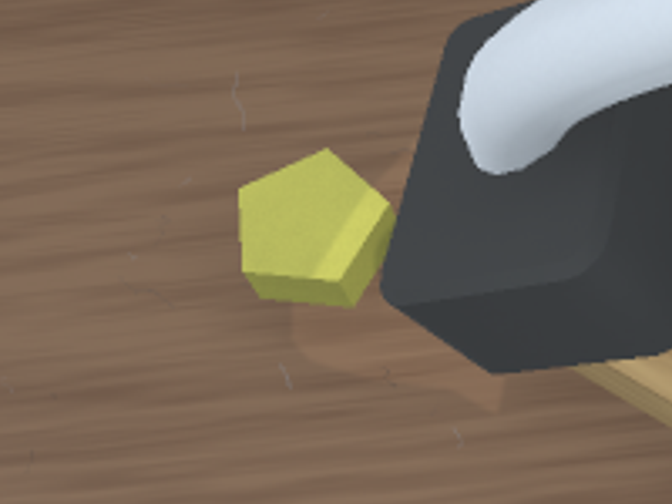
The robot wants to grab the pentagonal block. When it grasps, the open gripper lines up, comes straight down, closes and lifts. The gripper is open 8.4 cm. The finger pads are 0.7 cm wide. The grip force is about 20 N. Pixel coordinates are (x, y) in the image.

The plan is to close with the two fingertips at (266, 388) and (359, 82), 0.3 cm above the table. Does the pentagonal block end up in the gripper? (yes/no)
yes
